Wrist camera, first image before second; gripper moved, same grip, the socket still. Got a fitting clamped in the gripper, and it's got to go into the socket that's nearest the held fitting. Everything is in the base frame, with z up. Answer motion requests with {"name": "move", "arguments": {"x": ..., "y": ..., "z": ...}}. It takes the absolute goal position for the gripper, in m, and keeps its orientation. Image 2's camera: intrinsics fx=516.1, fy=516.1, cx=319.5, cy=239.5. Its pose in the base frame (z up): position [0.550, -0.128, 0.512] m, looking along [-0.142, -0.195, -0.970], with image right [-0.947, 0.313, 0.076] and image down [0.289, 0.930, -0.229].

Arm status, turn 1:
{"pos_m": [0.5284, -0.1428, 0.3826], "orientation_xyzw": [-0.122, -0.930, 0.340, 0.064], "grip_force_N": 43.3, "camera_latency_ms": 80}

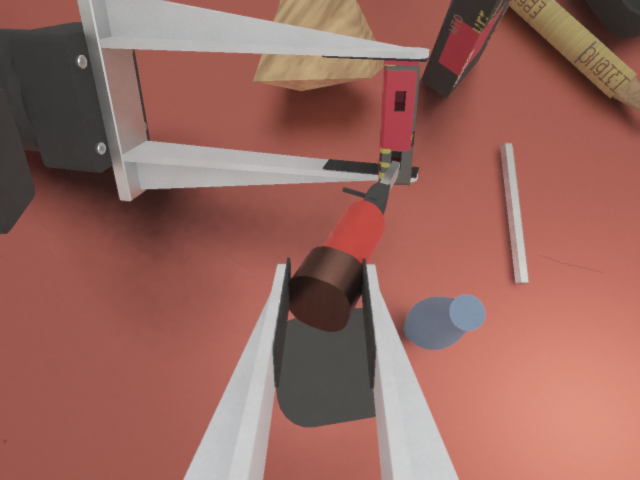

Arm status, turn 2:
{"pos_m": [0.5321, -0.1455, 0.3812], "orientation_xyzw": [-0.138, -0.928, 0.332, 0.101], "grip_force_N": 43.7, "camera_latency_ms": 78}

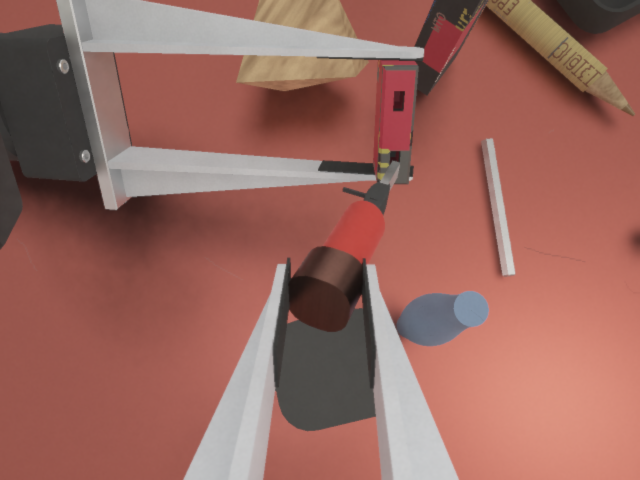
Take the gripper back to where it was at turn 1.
{"name": "move", "arguments": {"x": 0.5284, "y": -0.1428, "z": 0.3826}}
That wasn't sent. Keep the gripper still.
{"name": "move", "arguments": {"x": 0.5321, "y": -0.1455, "z": 0.3812}}
